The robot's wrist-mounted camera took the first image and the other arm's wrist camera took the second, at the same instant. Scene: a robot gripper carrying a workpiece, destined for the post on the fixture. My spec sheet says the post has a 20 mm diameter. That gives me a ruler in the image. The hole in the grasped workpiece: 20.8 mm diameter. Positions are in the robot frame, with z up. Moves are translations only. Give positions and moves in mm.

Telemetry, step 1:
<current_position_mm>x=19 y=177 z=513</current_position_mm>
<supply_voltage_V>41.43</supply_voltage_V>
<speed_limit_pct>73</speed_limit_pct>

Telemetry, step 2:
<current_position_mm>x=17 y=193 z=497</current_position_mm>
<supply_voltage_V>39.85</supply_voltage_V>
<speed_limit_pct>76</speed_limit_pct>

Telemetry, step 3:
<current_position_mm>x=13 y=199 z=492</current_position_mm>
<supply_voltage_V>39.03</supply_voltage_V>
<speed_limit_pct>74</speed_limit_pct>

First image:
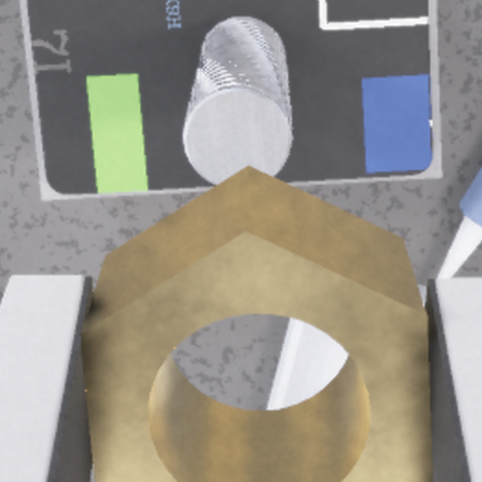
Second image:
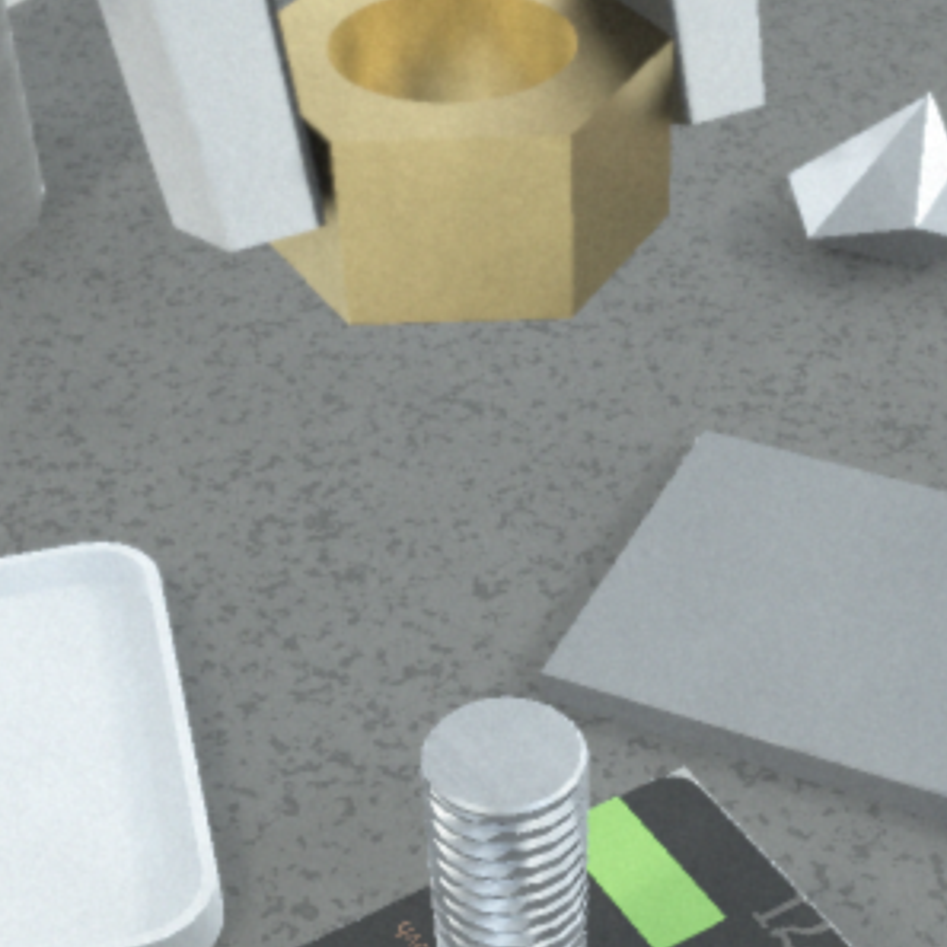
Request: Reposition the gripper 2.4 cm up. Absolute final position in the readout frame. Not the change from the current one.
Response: x=13 y=199 z=516
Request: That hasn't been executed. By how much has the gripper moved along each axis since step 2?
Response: x=-4 y=6 z=-5
